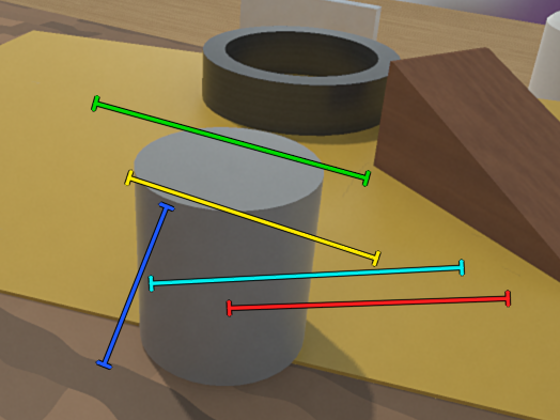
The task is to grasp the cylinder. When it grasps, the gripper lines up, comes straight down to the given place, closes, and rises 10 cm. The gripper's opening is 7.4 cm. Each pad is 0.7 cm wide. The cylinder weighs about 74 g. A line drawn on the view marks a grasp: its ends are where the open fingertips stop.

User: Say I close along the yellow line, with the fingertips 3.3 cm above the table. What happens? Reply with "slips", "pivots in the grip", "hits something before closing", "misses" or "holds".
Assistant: holds
